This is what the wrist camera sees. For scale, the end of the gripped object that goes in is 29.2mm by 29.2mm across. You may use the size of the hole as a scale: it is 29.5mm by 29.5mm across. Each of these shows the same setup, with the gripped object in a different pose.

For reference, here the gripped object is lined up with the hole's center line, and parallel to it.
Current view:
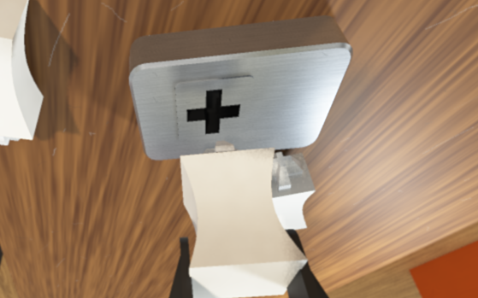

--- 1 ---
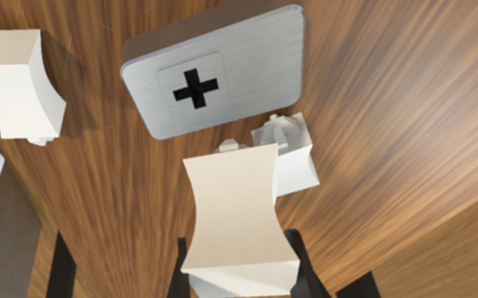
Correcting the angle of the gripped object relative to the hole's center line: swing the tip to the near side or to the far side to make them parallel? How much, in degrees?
0°
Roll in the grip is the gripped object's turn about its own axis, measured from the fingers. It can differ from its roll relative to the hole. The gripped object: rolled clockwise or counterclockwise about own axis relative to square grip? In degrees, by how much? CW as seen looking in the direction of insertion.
12° counterclockwise
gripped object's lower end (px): (230, 148)
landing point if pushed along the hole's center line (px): (217, 69)
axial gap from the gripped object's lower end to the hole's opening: 67.4 mm

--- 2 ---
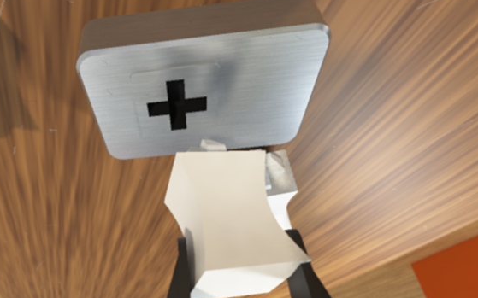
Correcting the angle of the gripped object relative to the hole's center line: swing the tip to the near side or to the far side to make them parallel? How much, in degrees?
2° to the far side
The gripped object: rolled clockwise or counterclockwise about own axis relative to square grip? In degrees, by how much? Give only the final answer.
14° clockwise
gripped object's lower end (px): (202, 149)
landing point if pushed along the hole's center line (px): (199, 126)
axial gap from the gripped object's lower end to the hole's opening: 16.8 mm

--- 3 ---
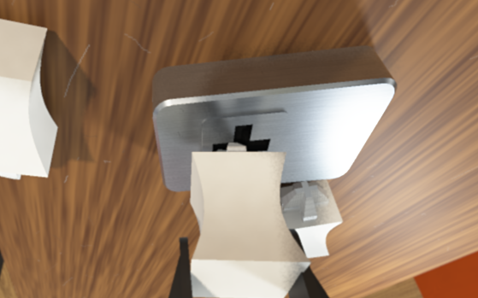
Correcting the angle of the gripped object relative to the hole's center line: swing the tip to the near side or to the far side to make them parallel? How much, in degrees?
3° to the near side
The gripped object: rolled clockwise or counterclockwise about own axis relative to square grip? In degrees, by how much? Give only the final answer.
3° clockwise
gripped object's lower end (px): (230, 152)
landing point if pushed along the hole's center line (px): (229, 148)
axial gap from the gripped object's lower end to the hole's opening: 3.4 mm

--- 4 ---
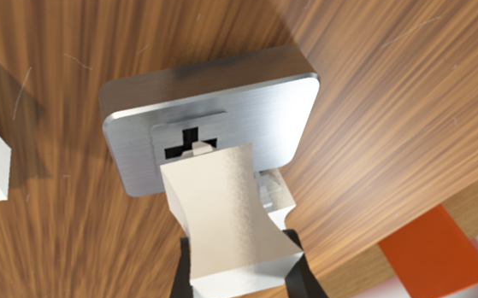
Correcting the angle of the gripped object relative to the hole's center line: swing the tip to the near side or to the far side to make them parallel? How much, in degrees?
1° to the far side
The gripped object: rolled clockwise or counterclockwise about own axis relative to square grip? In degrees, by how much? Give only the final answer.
2° counterclockwise
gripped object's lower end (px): (196, 151)
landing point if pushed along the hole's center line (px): (191, 136)
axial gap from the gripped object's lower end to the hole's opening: 11.3 mm

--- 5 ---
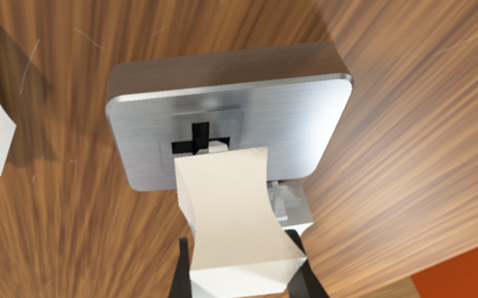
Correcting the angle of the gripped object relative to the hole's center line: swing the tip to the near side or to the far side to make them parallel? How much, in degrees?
1° to the far side
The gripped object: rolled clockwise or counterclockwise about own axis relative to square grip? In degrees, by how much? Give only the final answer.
0°
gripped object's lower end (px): (212, 151)
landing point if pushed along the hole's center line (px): (212, 148)
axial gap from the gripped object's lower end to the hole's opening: 1.6 mm

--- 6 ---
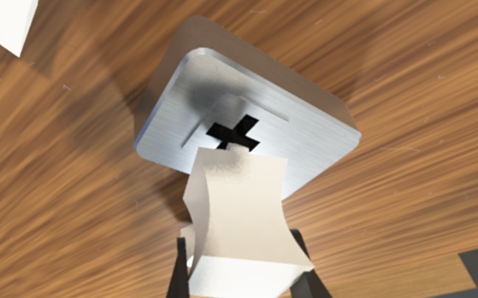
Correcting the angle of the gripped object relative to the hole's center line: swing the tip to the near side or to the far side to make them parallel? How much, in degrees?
3° to the near side
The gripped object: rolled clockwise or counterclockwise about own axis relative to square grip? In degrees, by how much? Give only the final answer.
13° clockwise
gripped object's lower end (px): (228, 153)
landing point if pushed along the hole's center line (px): (226, 146)
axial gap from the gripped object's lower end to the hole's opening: 5.0 mm

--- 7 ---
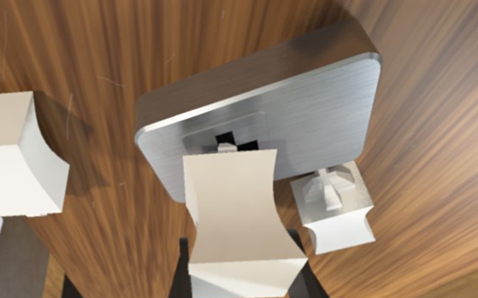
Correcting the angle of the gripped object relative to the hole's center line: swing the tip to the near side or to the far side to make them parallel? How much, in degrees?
3° to the near side
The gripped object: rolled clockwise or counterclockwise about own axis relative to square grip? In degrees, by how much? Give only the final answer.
0°
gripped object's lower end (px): (222, 153)
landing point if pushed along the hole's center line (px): (222, 152)
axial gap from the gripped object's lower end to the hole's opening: 0.5 mm
